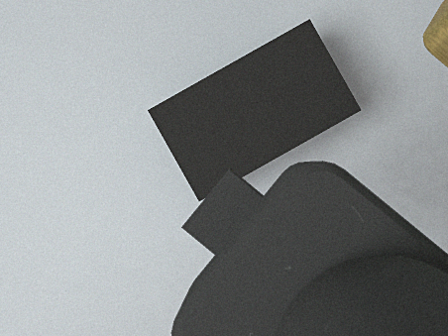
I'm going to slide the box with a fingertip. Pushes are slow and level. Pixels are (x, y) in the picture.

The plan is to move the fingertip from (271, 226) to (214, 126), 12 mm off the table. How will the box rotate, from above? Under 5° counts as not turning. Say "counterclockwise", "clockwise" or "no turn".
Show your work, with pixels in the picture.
In the picture, it goes mostly up.
The center of mass is at (254, 114).
The push's line passes left of the center of mass.
Pushing up, left of the center of mass, turns it clockwise.
Answer: clockwise
